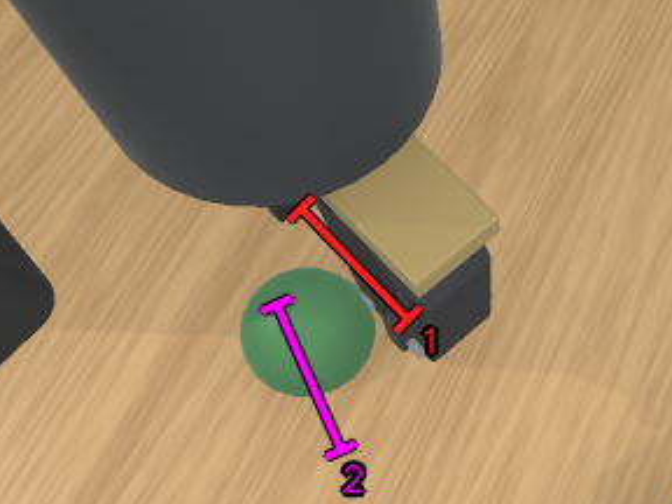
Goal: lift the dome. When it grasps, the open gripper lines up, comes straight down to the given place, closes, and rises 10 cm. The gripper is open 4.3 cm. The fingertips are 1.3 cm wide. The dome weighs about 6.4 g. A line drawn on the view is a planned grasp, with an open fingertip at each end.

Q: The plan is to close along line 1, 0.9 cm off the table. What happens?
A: A finger catches its edge, and pushes it aside.
